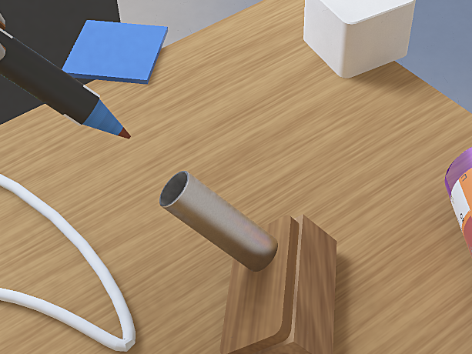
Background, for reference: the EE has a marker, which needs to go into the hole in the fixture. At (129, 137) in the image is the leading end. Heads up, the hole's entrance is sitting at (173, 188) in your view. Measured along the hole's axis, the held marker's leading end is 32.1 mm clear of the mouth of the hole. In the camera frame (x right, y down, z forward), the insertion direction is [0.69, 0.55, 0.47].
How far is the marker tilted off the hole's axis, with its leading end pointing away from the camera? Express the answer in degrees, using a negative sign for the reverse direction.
-9
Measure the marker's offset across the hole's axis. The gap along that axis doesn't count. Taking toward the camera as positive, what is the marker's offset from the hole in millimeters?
-5.5 mm
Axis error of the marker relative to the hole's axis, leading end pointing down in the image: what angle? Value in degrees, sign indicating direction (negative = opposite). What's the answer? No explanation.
-3
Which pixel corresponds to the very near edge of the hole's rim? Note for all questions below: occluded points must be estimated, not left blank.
(180, 193)
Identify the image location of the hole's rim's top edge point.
(185, 172)
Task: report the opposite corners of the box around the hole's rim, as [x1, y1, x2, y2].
[160, 172, 187, 204]
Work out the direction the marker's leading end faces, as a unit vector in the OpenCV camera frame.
[0.78, 0.53, 0.33]
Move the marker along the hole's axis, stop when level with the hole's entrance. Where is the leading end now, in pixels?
(178, 174)
